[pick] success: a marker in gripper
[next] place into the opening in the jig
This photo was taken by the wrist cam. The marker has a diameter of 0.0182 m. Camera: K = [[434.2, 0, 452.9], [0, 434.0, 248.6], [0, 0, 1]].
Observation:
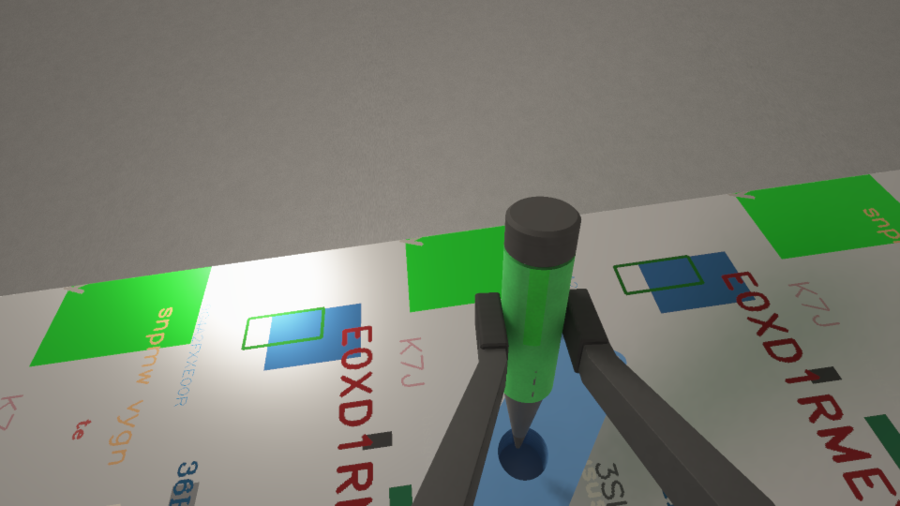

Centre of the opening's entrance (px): (522,452)
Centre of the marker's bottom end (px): (517,446)
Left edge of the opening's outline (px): (497,453)
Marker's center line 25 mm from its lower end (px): (522,407)
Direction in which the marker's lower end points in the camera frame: [0.03, 0.81, 0.59]

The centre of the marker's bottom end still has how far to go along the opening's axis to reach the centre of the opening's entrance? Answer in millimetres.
Unclear from nearly end-on: probably 0 to 20 mm. A look from the side would settle it.
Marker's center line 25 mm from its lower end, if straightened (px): (520,427)
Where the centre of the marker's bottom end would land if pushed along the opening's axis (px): (516,453)

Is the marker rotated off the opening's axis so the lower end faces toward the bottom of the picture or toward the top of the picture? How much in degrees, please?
16.0° down

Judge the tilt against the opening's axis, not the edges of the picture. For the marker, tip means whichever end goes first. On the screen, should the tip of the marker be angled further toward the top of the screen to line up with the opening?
Yes

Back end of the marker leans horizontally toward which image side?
Right

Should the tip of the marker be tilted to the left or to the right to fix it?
The tip should be tilted to the right.
